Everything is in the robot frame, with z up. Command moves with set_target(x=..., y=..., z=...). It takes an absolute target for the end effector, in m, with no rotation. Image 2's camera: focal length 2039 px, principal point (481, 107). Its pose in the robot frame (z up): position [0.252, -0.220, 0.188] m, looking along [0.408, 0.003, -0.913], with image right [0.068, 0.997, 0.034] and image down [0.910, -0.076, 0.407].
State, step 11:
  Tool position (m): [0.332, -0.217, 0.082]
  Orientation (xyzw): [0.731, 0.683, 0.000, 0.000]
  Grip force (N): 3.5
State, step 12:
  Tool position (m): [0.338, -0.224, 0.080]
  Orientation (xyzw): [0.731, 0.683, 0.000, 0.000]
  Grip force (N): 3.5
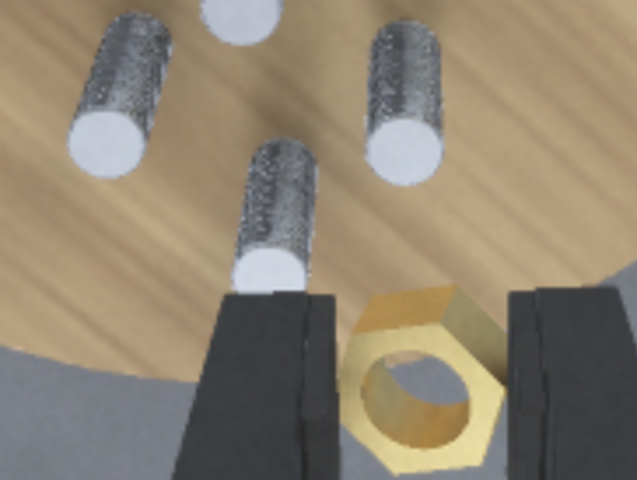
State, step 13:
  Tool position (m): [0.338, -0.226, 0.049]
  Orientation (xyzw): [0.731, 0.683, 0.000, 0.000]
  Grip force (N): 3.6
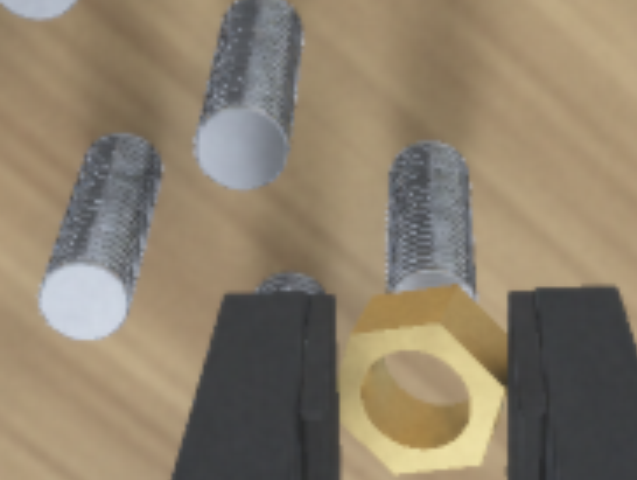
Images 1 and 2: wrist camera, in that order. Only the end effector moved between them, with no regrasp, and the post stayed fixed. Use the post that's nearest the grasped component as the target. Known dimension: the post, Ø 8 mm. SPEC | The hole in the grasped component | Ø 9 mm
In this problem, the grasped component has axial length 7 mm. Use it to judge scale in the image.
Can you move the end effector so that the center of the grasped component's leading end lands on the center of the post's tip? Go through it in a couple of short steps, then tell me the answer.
Now at [0.338, -0.226, 0.049]
Move by [0.001, 0.000, -0.009]
x: 0.338 + 0.001 = 0.339
y: -0.226 + 0.000 = -0.226
z: 0.049 - 0.009 = 0.040
=> set_target(x=0.339, y=-0.226, z=0.040)
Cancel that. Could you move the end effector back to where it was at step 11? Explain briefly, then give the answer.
Now at [0.338, -0.226, 0.049]
Move by [-0.006, 0.009, 0.033]
x: 0.338 - 0.006 = 0.332
y: -0.226 + 0.009 = -0.217
z: 0.049 + 0.033 = 0.082
=> set_target(x=0.332, y=-0.217, z=0.082)
